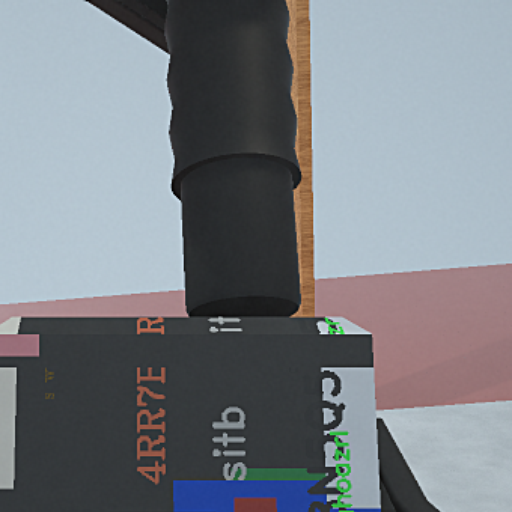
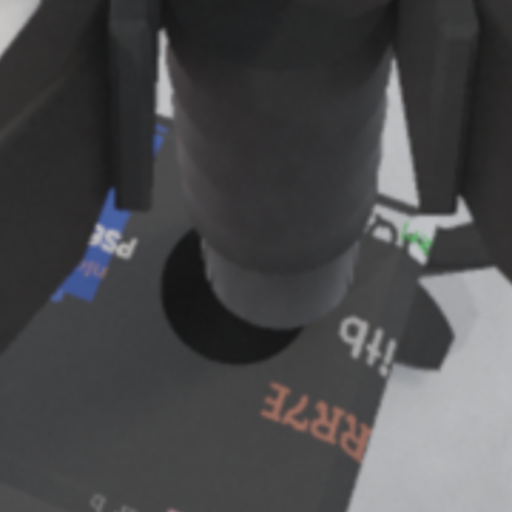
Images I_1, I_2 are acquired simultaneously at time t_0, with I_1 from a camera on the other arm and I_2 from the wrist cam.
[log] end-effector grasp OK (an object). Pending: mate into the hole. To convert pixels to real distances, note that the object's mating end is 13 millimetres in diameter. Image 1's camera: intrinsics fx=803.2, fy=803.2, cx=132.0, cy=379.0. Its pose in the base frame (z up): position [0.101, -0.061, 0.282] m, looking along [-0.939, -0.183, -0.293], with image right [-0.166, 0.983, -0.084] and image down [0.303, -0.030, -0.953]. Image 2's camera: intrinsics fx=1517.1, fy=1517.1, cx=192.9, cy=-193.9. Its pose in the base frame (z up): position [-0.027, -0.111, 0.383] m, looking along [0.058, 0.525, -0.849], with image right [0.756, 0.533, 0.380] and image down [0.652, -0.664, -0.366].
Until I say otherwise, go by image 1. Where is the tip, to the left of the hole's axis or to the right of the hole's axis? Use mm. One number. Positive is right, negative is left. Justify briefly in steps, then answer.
Tip at (243, 312), hole at (215, 342)
Gap along the axis ≈ 2.9 mm
Pushed straight in, it lands at (243, 337)
Its miss has a component of 29.0 px right
Scale that way ≈ 8.83 px/mm
Offset = 29.0 / 8.83 = 3.3 mm
=> 3.3

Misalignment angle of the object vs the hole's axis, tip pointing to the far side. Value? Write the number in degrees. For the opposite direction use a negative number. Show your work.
Tip at (243, 312)
30 mm back along its center line: (229, 72)
If it were straight, that would be at (237, 67)
The difference has a component of 4.7 px to the far side
At about 4.49 px/mm, that's 4.7 / 4.49 = 1.0 mm
Its rear end leans asin(1.0 / 30) = 2° that way, so its tip points to the near side
=> -2

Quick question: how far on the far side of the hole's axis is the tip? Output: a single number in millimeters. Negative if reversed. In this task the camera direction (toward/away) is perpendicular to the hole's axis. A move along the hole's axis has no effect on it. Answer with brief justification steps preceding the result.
Image 1: tip at (243, 312), hole at (215, 342)
Image 2: tip at (279, 255), hole at (236, 287)
Let g be the gap along the axis, d the offset away from image 1's camera, and s the offset to the right in image 1
s ≈ 3.3 mm
In image 1 it looks 3.3 mm out along the axis: 0.98 g - 0.21 d = 3.3
In image 2 it looks 3.5 mm across the axis (right is positive): -0.91 d + 0.41 s = 3.5
Solving: g = 2.9 mm, d = -2.4 mm
=> -2.4

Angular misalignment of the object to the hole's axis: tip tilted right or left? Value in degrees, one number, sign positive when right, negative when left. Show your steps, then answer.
Tip at (243, 312)
30 mm back along its center line: (229, 72)
If it were straight, that would be at (237, 67)
The difference has a component of 8.5 px left
At about 8.44 px/mm, that's 8.5 / 8.44 = 1.0 mm
Its rear end leans asin(1.0 / 30) = 2° that way, so its tip points right
=> 2
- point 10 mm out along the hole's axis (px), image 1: (213, 259)
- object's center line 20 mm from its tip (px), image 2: (279, 154)
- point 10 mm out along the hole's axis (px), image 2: (239, 241)
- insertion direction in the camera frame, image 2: [0.00, 0.62, 0.78]
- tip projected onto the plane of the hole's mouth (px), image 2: (278, 267)

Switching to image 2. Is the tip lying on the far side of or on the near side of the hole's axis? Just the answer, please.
far side

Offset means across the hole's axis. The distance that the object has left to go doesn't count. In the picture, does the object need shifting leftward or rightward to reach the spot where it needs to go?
It needs shifting leftward.
